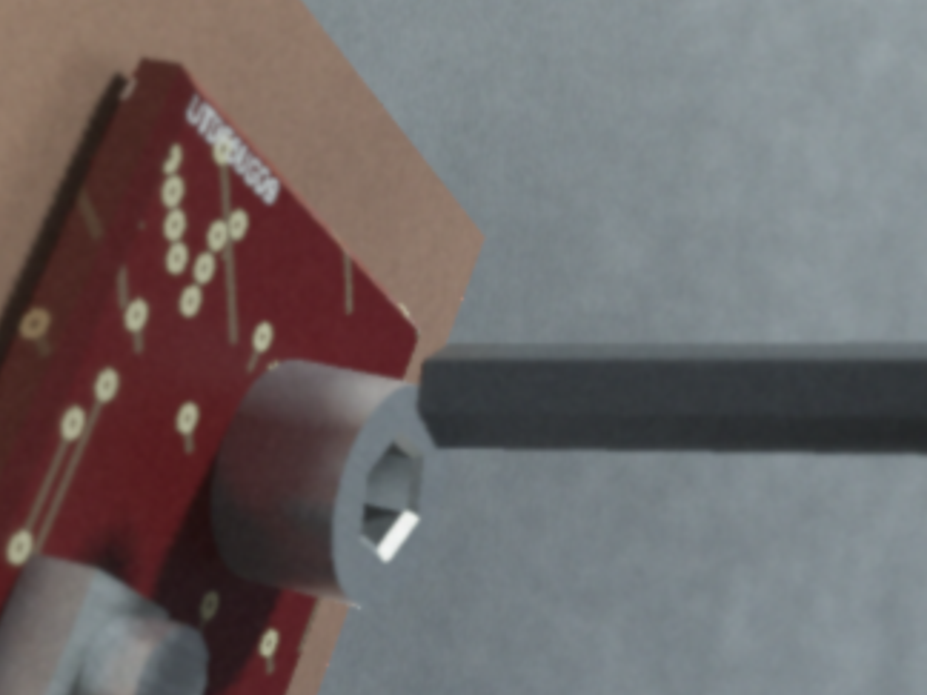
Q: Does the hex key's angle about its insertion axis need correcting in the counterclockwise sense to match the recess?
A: Yes.
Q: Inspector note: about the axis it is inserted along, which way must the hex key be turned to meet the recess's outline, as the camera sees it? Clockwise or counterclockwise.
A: counterclockwise
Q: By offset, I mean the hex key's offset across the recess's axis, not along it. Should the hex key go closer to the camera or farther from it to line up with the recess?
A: Farther
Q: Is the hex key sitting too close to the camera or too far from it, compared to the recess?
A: Too close
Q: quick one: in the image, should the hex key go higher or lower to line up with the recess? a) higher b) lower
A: b
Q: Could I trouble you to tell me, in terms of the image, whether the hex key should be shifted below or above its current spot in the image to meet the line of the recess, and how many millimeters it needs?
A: Below, 6.0 mm
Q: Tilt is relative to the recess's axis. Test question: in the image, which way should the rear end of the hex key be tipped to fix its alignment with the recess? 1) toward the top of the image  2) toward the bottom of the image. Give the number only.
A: 2
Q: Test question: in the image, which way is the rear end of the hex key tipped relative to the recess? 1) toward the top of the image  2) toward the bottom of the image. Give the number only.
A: 1
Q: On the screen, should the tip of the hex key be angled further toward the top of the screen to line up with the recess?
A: Yes
